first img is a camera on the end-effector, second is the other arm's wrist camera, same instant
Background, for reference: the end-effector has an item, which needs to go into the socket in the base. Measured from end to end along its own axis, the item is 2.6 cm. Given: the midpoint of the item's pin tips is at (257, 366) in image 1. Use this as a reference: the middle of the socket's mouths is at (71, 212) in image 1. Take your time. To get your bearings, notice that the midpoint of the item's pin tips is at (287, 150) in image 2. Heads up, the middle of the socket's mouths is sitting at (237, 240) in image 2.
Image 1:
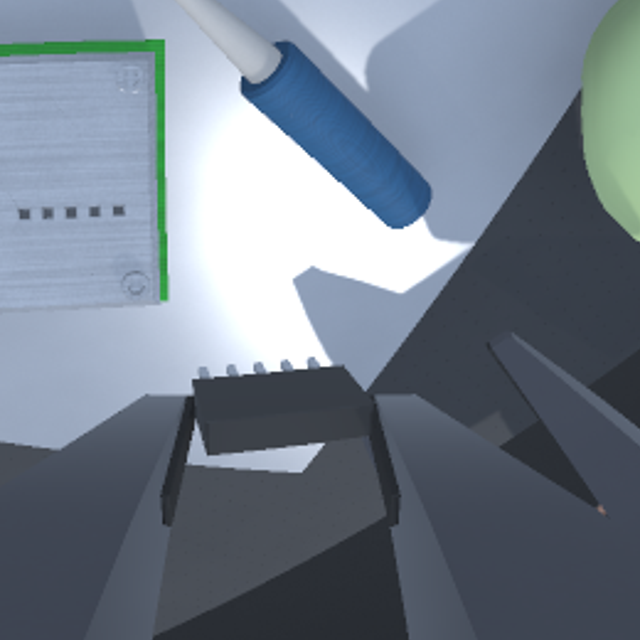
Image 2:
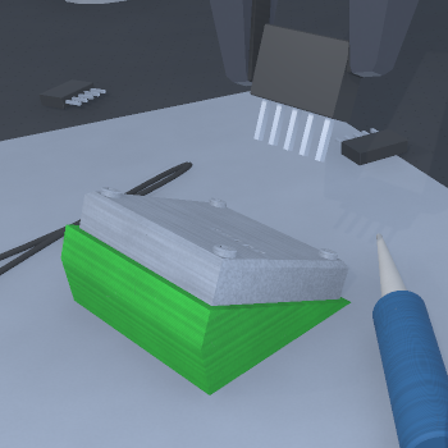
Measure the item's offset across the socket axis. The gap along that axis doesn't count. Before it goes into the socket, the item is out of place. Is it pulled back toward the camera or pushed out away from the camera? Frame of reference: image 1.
Pushed out

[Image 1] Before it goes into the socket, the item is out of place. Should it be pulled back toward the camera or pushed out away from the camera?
Pulled back

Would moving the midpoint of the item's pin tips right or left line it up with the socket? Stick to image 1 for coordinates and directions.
Left

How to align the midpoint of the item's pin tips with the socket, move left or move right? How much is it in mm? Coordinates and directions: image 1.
Left, 26.2 mm
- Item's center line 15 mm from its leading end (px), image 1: (276, 401)
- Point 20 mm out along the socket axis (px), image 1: (68, 233)
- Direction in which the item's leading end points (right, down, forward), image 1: [-0.24, -0.21, 0.95]
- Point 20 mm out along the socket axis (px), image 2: (252, 175)
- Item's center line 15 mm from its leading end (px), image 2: (303, 84)
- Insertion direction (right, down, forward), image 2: [-0.27, 0.91, 0.31]
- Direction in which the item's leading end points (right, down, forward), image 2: [-0.26, 0.92, 0.30]
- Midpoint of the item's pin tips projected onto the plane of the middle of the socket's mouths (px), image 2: (254, 280)
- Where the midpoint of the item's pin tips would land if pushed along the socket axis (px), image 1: (225, 309)
